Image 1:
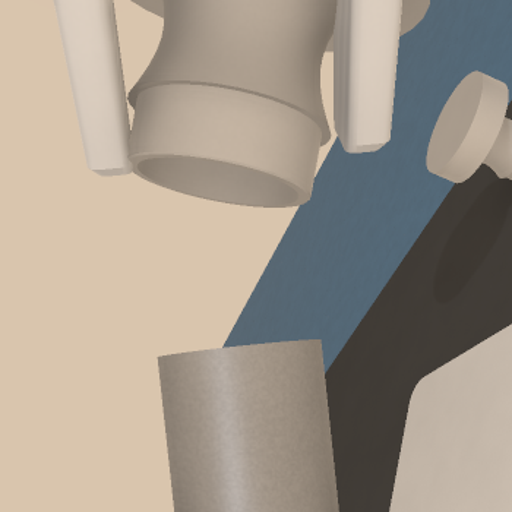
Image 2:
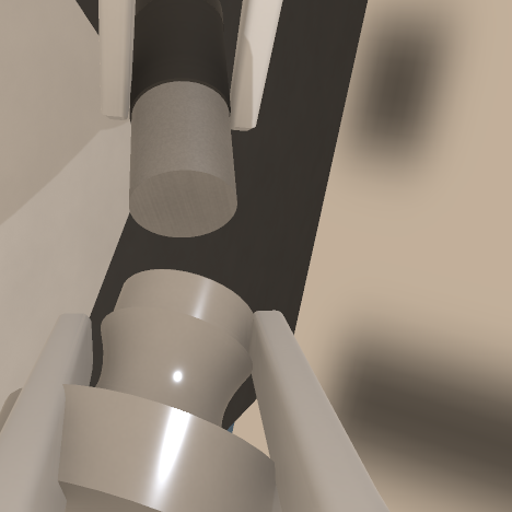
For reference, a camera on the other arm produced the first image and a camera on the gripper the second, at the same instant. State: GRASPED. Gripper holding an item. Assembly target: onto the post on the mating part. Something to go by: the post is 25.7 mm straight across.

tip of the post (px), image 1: (239, 348)
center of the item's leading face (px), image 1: (218, 183)
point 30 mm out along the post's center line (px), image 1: (218, 157)
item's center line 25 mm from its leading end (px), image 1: (246, 27)
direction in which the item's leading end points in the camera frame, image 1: [-0.18, 0.98, 0.01]
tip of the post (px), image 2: (183, 206)
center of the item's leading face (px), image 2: (187, 308)
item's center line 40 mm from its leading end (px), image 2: (131, 494)
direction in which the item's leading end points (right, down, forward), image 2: [0.27, -0.77, 0.58]
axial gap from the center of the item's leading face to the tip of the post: 2.6 cm
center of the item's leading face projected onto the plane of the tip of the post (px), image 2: (184, 211)
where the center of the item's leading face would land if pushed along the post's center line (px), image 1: (236, 349)
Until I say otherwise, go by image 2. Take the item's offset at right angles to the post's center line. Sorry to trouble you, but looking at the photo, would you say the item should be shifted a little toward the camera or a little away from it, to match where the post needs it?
toward
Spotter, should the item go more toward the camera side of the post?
Yes
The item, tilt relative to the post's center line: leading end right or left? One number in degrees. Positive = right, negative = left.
16
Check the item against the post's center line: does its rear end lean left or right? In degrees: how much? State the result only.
left, 16 deg
